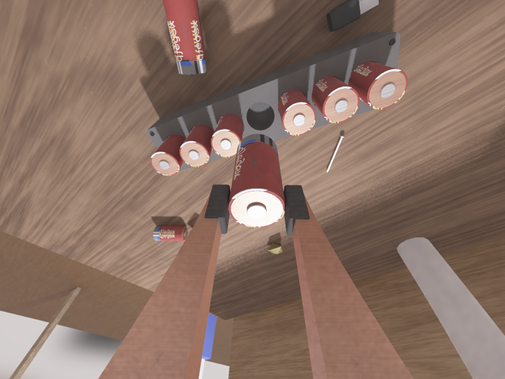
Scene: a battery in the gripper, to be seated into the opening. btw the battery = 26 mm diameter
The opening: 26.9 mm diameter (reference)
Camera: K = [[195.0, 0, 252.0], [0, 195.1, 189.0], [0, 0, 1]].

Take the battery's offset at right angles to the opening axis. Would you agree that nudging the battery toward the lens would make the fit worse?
Yes
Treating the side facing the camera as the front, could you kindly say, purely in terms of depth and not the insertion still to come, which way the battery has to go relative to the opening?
Toward the back
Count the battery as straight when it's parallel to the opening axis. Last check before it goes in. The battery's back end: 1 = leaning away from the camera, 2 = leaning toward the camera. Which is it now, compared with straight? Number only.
1
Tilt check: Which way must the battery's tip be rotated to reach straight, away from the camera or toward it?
The tip must be rotated 2° away from the camera.
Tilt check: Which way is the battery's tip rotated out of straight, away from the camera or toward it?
The tip is rotated 2° toward the camera.
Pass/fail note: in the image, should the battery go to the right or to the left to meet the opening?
To the right
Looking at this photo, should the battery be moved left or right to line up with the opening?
It should be moved right.
